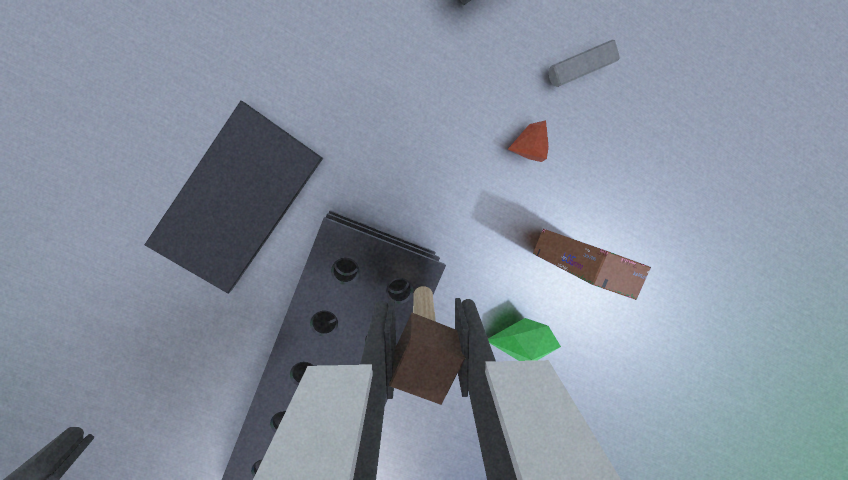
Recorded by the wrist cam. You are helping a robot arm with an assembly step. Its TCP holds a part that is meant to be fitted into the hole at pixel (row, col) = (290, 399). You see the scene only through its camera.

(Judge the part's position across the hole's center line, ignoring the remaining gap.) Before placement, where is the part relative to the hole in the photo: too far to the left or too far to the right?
It's too far to the right.
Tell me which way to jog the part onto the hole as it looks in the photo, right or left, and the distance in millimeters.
Left, 9.3 millimeters
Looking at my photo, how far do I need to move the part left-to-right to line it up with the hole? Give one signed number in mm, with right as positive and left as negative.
-9.3 mm
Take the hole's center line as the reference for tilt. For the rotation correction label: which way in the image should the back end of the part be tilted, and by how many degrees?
Right, 8°
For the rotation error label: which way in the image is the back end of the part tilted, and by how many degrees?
Left, 8°
